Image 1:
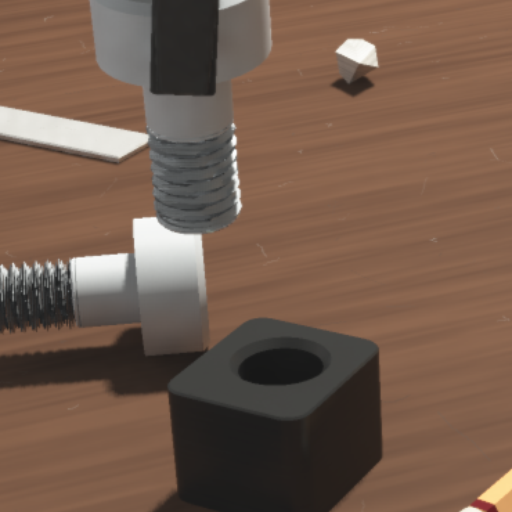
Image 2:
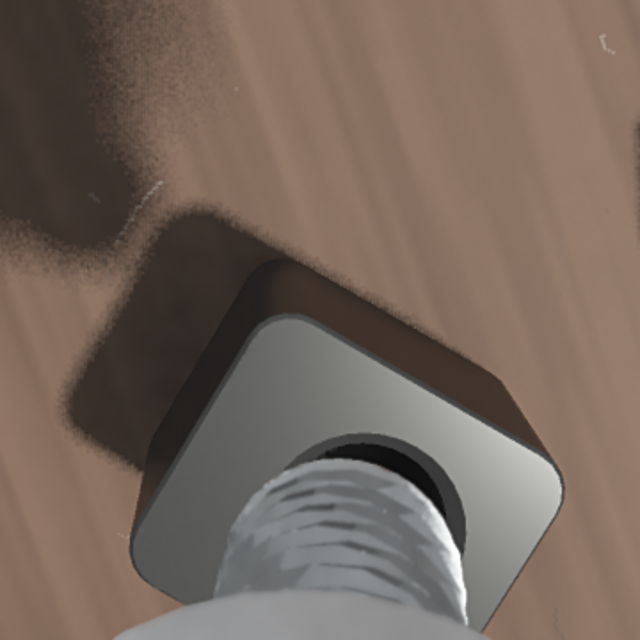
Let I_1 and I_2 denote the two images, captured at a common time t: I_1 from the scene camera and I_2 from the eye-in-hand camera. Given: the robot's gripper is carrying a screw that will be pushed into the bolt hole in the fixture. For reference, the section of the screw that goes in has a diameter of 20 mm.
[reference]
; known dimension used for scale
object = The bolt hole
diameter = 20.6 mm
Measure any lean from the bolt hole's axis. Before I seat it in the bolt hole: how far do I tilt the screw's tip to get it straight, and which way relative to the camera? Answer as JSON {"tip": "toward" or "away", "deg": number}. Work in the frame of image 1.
{"tip": "toward", "deg": 6.3}
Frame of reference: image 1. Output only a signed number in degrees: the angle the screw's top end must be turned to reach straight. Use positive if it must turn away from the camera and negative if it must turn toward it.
6.3
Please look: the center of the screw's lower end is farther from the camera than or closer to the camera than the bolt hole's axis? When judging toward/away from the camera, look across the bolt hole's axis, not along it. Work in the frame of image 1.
closer
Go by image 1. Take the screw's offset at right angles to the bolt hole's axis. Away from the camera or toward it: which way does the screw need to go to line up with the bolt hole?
away
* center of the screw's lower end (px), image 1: (198, 214)
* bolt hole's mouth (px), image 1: (280, 360)
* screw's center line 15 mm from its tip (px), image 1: (193, 156)
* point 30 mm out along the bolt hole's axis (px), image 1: (272, 247)
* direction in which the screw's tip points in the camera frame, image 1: [0.05, 0.85, 0.53]
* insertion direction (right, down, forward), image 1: [0.05, 0.90, 0.44]
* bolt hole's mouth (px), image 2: (363, 532)
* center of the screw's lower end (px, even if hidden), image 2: (342, 566)
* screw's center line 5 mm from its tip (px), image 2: (340, 595)
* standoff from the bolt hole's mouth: 0.042 m
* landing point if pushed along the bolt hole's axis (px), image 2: (313, 400)
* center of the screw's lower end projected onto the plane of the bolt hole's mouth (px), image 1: (211, 375)
